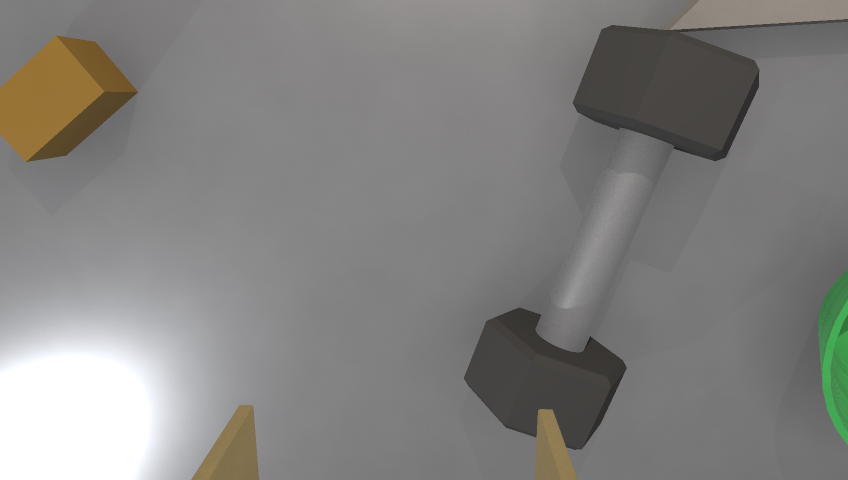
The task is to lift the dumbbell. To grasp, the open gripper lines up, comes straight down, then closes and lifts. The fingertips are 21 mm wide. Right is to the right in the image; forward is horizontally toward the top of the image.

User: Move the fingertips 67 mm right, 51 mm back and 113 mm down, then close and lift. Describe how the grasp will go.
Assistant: It slips out of the fingers as they lift.

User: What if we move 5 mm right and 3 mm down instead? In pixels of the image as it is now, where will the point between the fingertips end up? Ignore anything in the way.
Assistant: (418, 441)

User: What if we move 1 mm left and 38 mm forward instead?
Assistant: (390, 294)

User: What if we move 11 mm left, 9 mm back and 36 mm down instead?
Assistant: (367, 402)
